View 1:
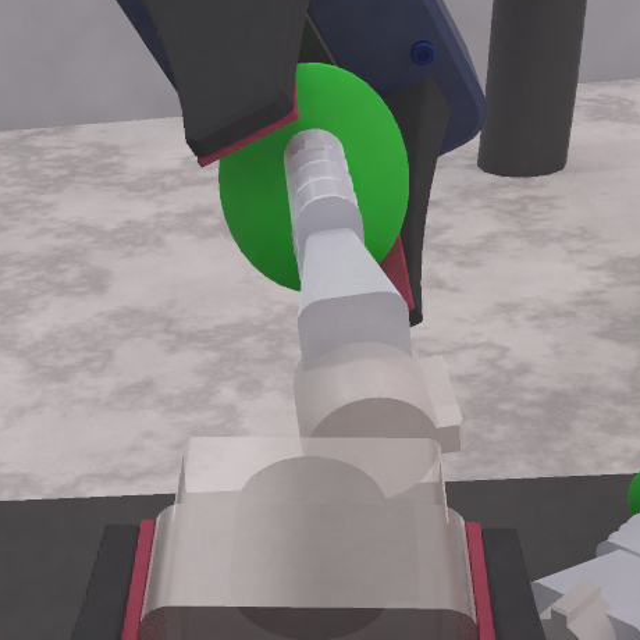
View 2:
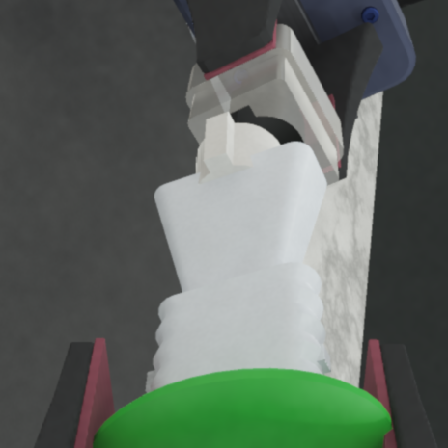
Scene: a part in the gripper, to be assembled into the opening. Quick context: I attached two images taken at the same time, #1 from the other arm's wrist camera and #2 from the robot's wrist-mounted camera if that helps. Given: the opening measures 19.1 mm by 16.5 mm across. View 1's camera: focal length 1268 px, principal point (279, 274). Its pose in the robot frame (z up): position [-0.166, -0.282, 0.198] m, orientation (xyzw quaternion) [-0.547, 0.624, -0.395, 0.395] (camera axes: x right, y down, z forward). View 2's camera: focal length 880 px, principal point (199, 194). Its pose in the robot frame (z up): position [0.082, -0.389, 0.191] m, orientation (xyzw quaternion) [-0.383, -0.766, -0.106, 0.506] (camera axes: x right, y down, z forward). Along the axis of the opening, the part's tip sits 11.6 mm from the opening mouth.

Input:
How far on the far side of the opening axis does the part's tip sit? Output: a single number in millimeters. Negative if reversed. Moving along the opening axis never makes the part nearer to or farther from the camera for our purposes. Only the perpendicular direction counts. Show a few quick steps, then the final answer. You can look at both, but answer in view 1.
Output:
View 1: leading end at (372, 450), opening at (311, 513)
View 2: leading end at (240, 157), opening at (264, 152)
Let g be the gap along the axis, d the offset away from view 1's camera, and s the offset to the right in view 1
s ≈ 6.9 mm
In view 1 it looks 7.4 mm out along the axis: 0.7 g - 0.72 d + 0.03 s = 7.4
In view 2 it looks 1.1 mm out along the axis: 0.5 g + 0.41 d - 0.76 s = 1.1
Solving: g = 11.6 mm, d = 1.3 mm
So: 1.3

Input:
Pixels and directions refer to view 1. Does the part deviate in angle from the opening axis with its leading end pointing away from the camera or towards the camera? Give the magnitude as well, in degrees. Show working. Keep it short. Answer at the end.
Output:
Leading end at (372, 450)
50 mm back along its center line: (324, 231)
If it were straight, that would be at (363, 225)
The difference has a component of 4.7 px away from the camera
At about 5.74 px/mm, that's 4.7 / 5.74 = 0.8 mm
Its back end leans asin(0.8 / 50) = 1° that way, so its leading end points towards the camera
So: towards, 1°

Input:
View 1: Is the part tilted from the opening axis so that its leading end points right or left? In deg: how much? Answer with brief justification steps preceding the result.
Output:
Leading end at (372, 450)
50 mm back along its center line: (324, 231)
If it were straight, that would be at (363, 225)
The difference has a component of 38.5 px left
At about 6.74 px/mm, that's 38.5 / 6.74 = 5.7 mm
Its back end leans asin(5.7 / 50) = 7° that way, so its leading end points right
So: right, 7°

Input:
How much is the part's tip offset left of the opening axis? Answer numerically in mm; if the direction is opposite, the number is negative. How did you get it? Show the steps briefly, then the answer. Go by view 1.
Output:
Leading end at (372, 450), opening at (311, 513)
Gap along the axis ≈ 11.6 mm
Pushed straight in, it lands at (375, 522)
Its miss has a component of 63.9 px right
Scale that way ≈ 9.28 px/mm
Offset = 63.9 / 9.28 = 6.9 mm
So: -6.9

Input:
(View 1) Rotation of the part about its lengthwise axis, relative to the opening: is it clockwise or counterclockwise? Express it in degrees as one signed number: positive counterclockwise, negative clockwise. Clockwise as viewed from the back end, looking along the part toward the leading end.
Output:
-5

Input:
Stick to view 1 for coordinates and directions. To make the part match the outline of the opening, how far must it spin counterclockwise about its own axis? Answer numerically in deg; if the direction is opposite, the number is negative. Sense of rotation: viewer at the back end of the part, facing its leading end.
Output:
5
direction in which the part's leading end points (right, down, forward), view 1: [0.08, 0.53, -0.84]
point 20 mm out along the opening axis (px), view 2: (261, 206)
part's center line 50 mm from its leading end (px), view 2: (237, 364)
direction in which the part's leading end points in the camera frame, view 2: [0.04, -0.63, 0.78]
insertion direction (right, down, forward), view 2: [0.08, -0.54, 0.84]
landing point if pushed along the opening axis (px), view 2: (242, 127)

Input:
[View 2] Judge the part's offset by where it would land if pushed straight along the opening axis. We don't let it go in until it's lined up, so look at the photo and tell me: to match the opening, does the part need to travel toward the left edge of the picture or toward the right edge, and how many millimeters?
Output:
Toward the right edge, 4.6 mm

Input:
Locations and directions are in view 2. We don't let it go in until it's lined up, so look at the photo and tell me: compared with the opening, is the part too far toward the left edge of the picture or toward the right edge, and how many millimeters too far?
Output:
Toward the left edge, 4.6 mm
